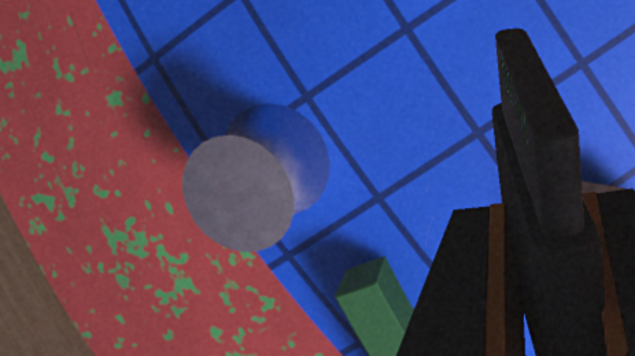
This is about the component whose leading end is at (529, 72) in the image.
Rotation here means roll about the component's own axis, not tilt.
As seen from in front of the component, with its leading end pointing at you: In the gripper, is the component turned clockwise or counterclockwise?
Counterclockwise
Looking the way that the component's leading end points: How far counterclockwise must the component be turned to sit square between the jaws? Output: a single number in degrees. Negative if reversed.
9
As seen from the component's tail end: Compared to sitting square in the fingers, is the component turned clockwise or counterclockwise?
Clockwise
